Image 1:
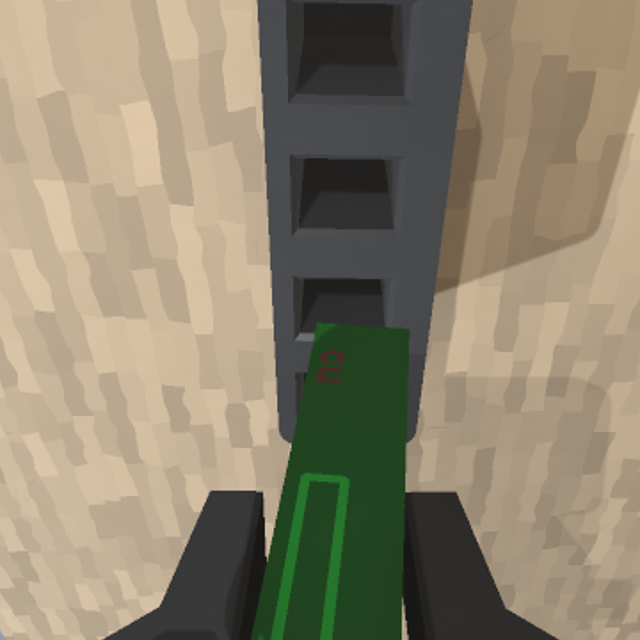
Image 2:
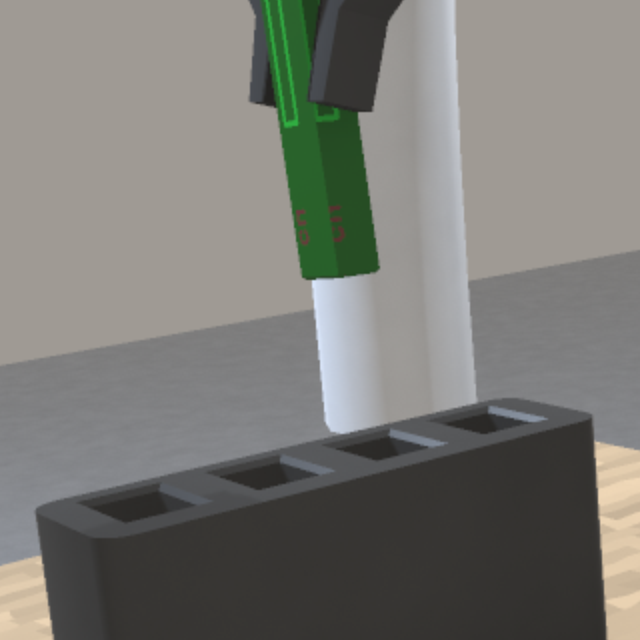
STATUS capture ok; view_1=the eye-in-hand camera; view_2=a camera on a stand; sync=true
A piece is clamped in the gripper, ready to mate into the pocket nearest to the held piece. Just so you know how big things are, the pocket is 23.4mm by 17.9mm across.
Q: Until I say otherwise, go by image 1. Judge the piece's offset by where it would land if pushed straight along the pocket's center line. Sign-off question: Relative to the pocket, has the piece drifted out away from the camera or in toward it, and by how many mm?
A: Out away from the camera, 9.3 mm
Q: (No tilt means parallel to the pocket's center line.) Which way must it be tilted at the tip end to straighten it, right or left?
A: left
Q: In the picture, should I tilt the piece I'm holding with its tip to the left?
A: Yes
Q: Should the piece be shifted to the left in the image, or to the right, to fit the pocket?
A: It should be shifted to the left.
